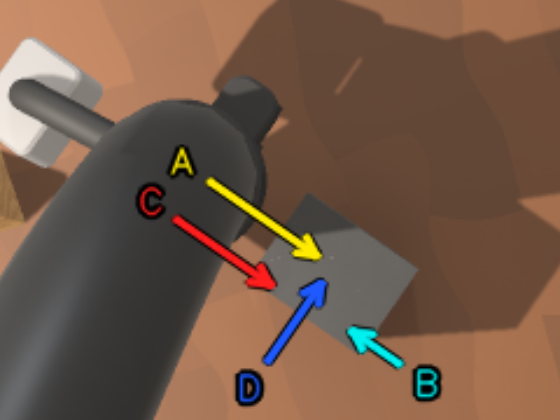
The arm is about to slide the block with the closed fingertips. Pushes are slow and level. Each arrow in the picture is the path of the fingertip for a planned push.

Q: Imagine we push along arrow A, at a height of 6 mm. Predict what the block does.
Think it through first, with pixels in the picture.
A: The push goes from [210, 181] to [316, 255].
In the picture, it goes mostly right.
The center of mass is at [332, 269].
The push's line passes through the center of mass.
Pushing right, through the center of mass, slides it with almost no turn.
Answer: It slides along with almost no turn.
